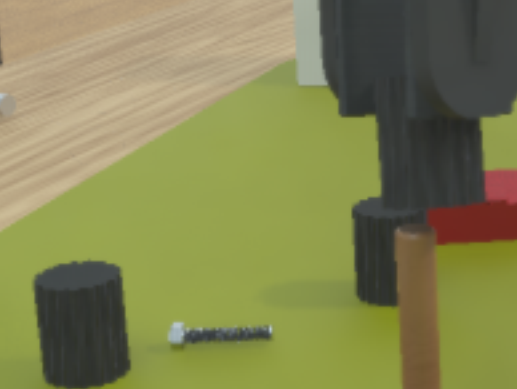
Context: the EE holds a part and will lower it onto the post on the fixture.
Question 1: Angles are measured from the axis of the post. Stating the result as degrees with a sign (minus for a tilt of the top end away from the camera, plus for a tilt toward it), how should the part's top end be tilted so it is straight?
+14°

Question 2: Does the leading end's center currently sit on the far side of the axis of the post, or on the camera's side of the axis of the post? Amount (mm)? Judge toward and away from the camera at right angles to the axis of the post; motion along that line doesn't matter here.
far side, 2 mm

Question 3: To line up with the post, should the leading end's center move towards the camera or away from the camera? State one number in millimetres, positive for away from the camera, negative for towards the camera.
-2

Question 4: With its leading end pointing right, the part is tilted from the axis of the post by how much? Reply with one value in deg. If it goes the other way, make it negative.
2

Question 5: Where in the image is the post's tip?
(415, 228)

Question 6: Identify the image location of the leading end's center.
(434, 204)

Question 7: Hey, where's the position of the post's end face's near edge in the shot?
(415, 233)

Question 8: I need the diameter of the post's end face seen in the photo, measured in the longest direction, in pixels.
32 px

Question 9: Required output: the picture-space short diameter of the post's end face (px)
11 px

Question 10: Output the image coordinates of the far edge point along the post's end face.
(415, 223)

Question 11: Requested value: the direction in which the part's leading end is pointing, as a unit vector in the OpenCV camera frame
[0.06, 1.00, 0.05]

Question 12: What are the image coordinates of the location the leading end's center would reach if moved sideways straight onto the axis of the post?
(414, 209)

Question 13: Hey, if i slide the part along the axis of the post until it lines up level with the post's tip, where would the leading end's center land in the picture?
(435, 224)
